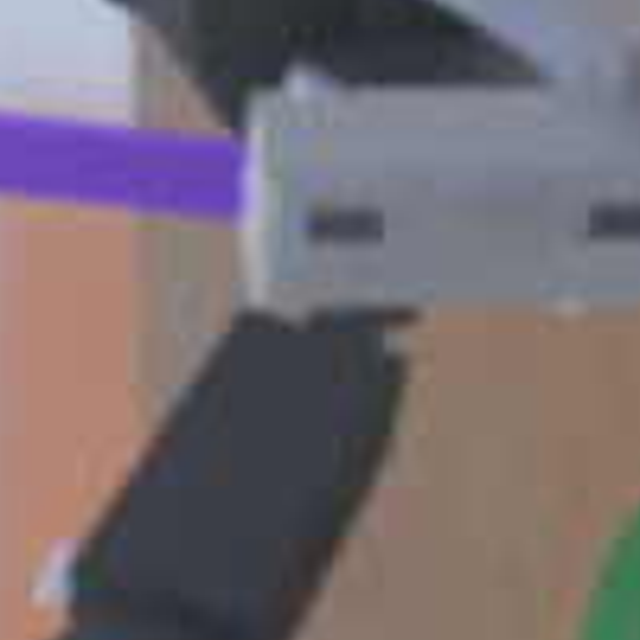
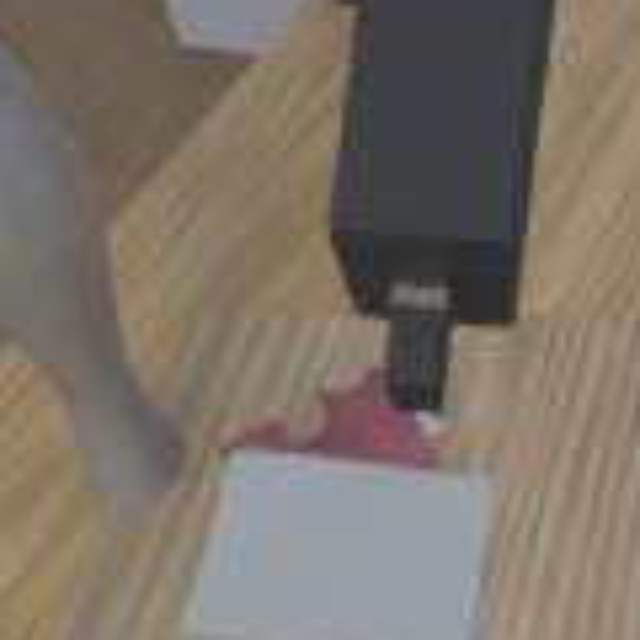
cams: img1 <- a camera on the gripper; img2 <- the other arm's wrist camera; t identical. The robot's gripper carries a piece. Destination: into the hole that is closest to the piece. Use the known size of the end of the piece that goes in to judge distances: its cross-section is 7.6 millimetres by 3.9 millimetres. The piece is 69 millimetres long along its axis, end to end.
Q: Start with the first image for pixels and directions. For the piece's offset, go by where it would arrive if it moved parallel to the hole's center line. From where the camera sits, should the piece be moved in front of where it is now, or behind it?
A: in front
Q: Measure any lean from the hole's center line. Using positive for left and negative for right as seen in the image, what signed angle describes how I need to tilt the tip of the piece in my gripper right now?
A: 25°
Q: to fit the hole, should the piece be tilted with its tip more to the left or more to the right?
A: left
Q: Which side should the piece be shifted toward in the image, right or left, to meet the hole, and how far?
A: Right, 2 mm
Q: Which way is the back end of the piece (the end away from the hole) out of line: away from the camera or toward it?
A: Toward it
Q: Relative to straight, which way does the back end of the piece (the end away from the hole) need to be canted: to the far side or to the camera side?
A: Far side
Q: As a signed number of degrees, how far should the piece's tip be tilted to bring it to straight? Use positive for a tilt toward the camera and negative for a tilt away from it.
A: +7°
